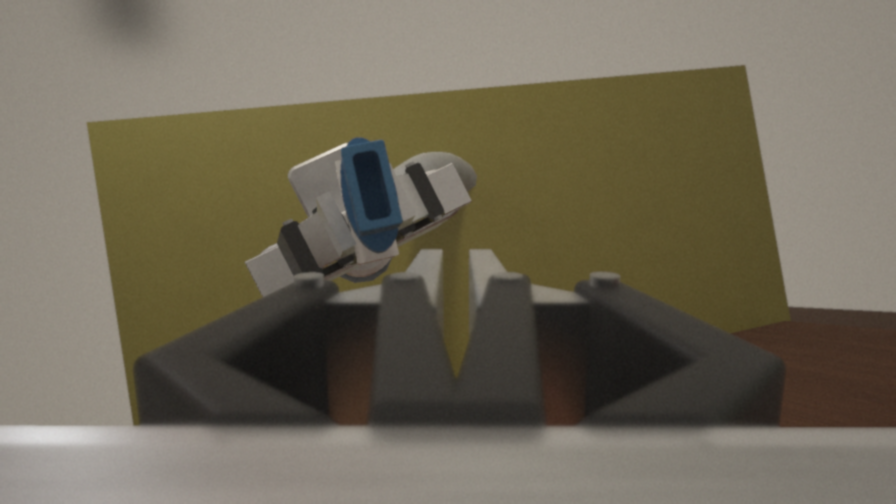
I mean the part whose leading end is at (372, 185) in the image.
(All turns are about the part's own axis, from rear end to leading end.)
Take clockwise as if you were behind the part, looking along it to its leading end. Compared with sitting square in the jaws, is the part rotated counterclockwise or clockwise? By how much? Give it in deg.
14° counterclockwise
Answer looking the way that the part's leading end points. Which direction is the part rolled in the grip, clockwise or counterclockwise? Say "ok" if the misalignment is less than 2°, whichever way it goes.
Counterclockwise
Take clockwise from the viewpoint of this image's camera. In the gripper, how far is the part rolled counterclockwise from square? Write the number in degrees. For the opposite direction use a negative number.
-14
